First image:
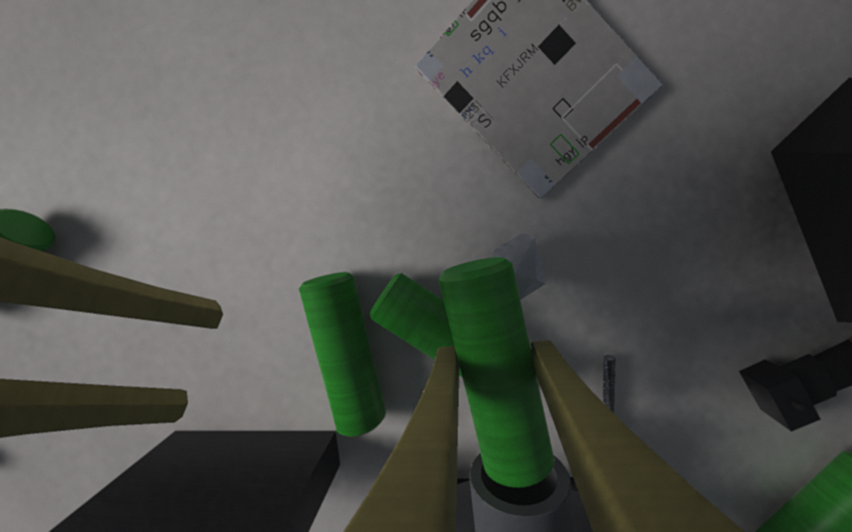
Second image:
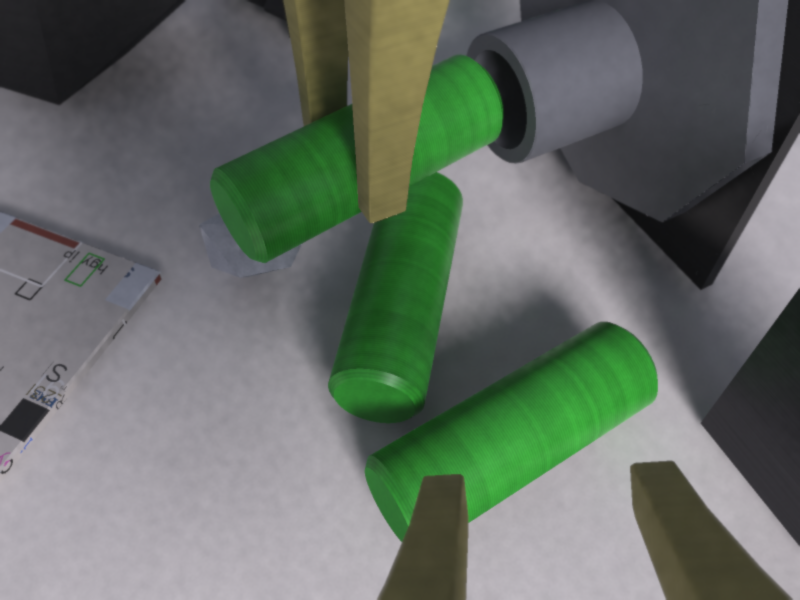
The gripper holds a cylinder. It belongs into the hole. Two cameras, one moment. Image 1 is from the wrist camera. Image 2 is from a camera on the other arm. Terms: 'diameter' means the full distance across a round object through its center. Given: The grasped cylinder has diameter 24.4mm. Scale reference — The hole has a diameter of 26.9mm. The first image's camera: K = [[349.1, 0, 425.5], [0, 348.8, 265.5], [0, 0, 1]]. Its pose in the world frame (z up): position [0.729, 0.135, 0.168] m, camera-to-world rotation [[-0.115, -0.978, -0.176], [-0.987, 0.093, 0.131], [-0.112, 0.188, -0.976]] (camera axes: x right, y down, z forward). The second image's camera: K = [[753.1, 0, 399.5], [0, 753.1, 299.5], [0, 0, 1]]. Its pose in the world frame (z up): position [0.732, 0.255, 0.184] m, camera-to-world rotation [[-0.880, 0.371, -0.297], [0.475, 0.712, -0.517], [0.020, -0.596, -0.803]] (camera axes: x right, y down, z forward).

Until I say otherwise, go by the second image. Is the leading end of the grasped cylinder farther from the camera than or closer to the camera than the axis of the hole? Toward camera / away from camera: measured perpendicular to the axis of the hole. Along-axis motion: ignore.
Closer

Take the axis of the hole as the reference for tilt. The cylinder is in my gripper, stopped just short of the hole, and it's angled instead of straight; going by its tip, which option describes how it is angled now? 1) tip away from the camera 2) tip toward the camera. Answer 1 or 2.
1

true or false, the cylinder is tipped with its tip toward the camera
false

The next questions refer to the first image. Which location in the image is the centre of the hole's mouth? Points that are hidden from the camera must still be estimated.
(518, 473)

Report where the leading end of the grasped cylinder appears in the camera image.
(519, 464)

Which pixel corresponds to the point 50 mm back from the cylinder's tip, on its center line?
(488, 330)

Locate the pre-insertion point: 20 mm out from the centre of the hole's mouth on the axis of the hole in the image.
(514, 424)

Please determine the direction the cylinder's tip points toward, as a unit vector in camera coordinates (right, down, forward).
[0.24, 0.96, 0.12]

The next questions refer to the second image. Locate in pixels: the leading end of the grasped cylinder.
(477, 97)

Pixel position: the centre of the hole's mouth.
(497, 100)

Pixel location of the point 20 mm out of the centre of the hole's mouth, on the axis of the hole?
(433, 123)

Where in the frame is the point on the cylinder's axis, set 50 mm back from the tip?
(315, 178)

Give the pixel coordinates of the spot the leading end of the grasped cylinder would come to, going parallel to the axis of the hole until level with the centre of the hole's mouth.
(498, 89)

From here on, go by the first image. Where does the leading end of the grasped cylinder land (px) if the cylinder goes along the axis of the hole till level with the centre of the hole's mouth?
(520, 481)

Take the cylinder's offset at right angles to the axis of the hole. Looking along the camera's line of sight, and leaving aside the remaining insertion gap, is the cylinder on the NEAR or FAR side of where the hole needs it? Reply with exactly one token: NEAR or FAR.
NEAR
